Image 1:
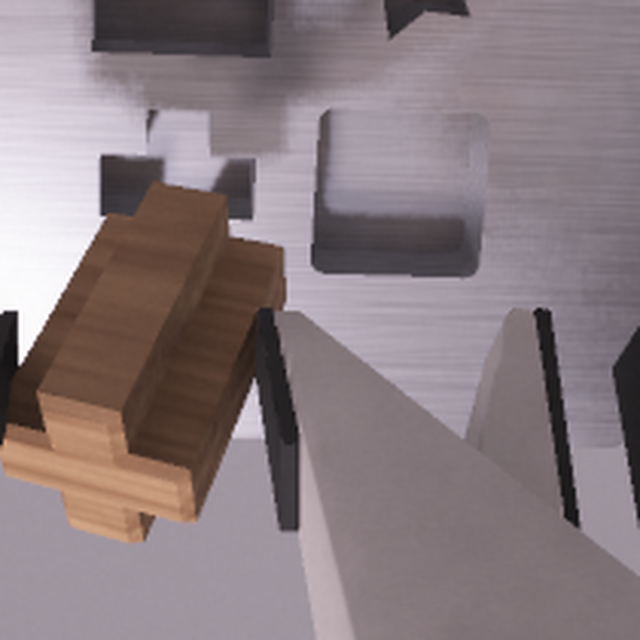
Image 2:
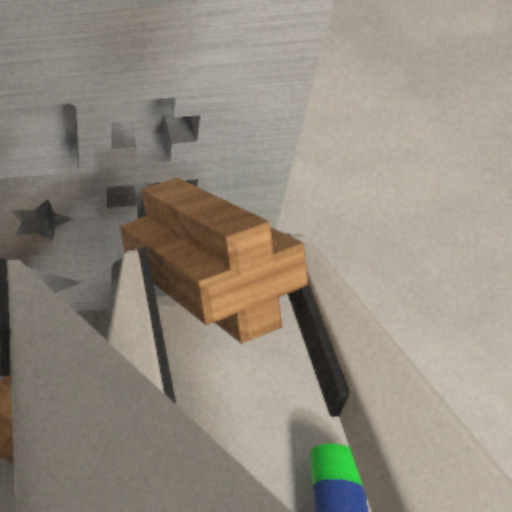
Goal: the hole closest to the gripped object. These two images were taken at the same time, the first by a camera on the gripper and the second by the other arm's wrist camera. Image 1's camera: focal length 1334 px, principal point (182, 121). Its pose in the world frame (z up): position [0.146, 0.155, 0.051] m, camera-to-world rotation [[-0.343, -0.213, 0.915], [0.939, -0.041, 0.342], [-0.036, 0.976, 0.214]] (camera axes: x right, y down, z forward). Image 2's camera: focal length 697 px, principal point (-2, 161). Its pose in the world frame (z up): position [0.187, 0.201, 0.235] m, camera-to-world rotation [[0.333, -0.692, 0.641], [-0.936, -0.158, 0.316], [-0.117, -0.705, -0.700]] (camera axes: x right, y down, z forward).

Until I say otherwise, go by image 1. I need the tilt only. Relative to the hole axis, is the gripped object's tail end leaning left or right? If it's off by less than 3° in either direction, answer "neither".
Left
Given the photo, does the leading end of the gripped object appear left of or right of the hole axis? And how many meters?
Right, 0.0029 m
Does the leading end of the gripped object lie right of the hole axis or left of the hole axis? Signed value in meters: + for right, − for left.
0.0029
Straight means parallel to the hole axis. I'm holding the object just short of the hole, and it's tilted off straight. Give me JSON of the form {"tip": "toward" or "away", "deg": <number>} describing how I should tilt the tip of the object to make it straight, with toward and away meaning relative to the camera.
{"tip": "away", "deg": 28}
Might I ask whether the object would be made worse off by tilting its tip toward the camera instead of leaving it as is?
Yes
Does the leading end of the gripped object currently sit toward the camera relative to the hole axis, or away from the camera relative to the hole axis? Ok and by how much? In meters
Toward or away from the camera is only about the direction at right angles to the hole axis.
Toward, 0.0005 m
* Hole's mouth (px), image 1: (177, 187)
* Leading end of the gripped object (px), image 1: (200, 249)
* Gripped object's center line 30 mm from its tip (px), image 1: (109, 435)
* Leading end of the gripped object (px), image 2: (164, 226)
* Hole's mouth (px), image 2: (154, 132)
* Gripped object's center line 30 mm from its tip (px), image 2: (240, 274)
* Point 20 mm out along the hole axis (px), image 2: (167, 186)
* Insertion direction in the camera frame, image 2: [0.00, -0.70, 0.71]
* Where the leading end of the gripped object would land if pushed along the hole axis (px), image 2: (144, 135)
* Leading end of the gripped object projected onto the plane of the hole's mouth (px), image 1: (196, 183)
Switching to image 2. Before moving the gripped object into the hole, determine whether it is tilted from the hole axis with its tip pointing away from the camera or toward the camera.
Away
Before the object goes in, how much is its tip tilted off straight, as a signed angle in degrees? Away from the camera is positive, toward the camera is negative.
+25°
